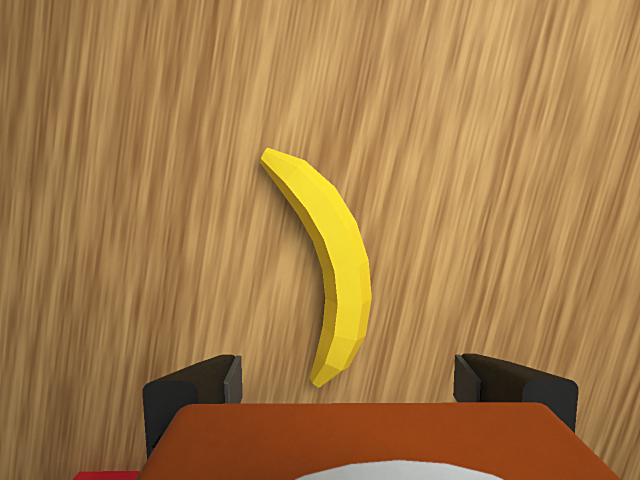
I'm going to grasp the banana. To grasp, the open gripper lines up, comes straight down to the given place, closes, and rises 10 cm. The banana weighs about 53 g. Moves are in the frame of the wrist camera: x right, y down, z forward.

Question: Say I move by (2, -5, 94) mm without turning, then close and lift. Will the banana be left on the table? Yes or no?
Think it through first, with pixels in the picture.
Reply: Open fingertips: (275, 314) and (405, 314)
Their height above the table: 4 mm
Way in: clear.
The fingers overlap it by 19 mm from their tips.
Width at the pads: 28 mm
Once gripped, the pads press on it head-on.
Weight: about 53 g
Center of mass: (332, 267), 34 mm horizontally from the middle of where it's gripped
The pads can hold that.
Answer: No

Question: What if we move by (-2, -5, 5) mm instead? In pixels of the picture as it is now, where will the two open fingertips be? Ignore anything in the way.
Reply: (238, 358) and (443, 357)

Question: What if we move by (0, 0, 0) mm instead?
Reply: (242, 376) and (453, 375)
